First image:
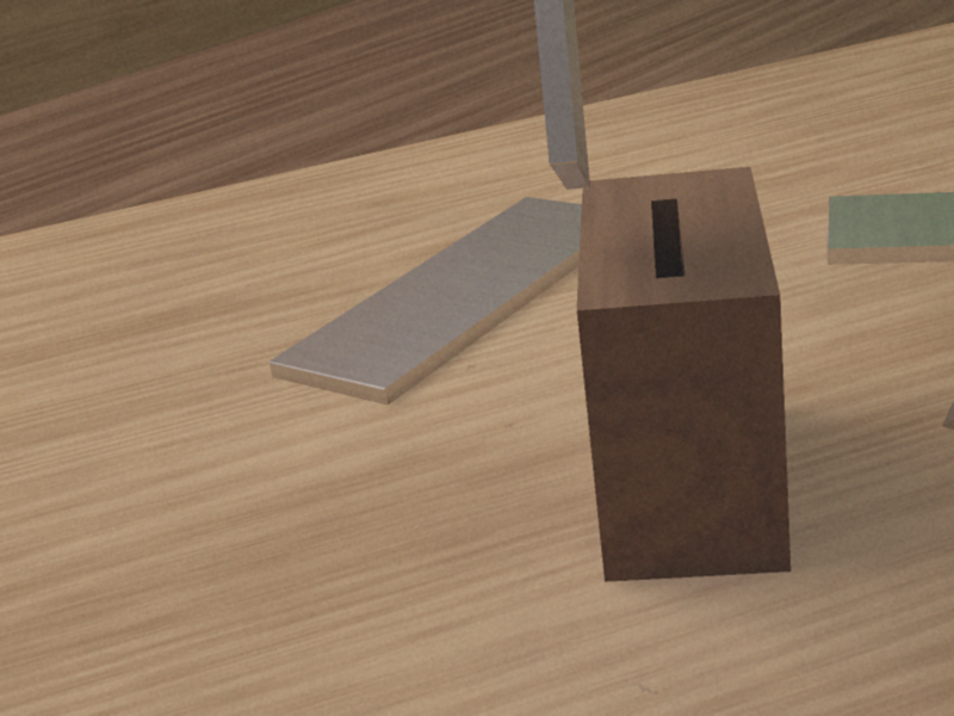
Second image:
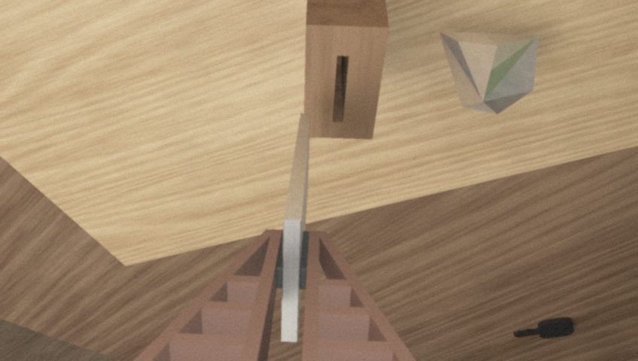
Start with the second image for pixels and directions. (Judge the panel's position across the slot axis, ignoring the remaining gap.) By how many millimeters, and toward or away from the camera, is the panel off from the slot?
16.2 mm away from the camera.
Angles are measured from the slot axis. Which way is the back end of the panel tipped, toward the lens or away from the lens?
Toward the lens
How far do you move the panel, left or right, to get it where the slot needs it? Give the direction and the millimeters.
13.5 mm right
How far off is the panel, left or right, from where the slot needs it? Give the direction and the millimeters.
13.5 mm left
